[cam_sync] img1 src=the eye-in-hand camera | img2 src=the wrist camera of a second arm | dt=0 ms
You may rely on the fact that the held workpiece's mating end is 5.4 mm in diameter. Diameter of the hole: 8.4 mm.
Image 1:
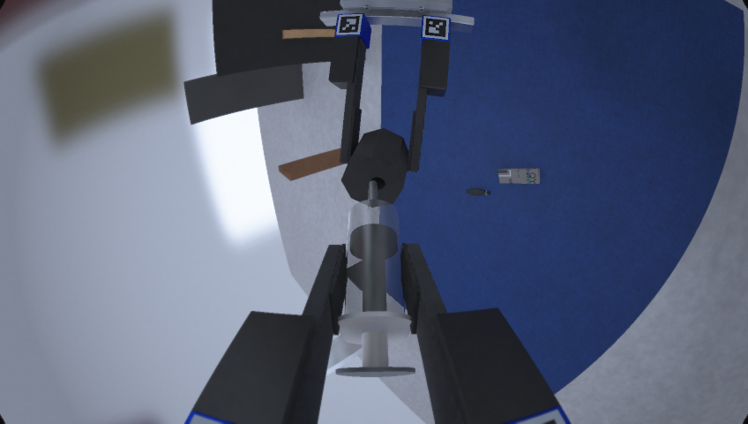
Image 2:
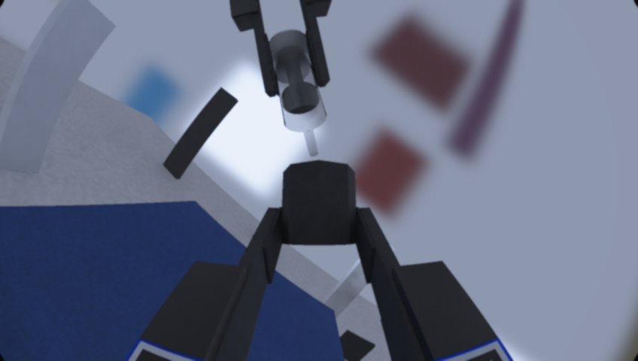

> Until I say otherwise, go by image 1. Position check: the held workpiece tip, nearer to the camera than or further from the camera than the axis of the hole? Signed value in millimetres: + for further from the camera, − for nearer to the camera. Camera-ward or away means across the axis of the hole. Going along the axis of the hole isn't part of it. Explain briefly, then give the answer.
Image 1: tip at [372, 183], hole at [377, 183]
Image 2: tip at [314, 154], hole at [311, 171]
Let g be the gap along the axis, d the offset away from image 1's camera, and s the offset to the right in image 1
s ≈ -2.4 mm
In image 1 it looks 0.8 mm out along the axis: 0.63 g + 0.78 d + 0.01 s = 0.8
In image 2 it looks 7.9 mm out along the axis: 0.96 g - 0.28 d - 0.08 s = 7.9
Solving: g = 6.7 mm, d = -4.4 mm
=> -4.4

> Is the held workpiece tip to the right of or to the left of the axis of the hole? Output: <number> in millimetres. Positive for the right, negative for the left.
-2.4

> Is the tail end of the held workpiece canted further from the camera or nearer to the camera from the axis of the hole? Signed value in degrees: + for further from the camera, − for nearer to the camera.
3

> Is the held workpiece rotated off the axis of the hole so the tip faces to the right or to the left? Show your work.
Tip at [372, 183]
50 mm back along its center line: [374, 273]
If it were straight, that would be at [344, 263]
The difference has a component of 31.4 px to the right
At about 2.58 px/mm, that's 31.4 / 2.58 = 12.2 mm
Its tail end leans asin(12.2 / 50) = 14° that way, so its tip points to the left
=> Left

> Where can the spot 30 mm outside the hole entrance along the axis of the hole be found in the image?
[364, 222]

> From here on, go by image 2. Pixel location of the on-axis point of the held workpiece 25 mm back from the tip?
[303, 113]

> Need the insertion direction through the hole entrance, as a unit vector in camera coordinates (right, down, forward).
[0.00, 0.97, -0.25]

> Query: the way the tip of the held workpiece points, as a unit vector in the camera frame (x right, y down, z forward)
[0.22, 0.91, -0.36]

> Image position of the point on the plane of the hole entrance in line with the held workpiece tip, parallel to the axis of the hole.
[313, 168]

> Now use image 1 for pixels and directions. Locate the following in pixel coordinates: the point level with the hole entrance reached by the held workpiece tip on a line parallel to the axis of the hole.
[375, 175]

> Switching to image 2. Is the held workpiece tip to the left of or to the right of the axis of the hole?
Right

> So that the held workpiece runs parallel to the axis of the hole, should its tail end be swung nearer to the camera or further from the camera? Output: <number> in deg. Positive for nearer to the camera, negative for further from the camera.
7

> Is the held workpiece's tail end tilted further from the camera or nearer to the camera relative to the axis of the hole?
Further
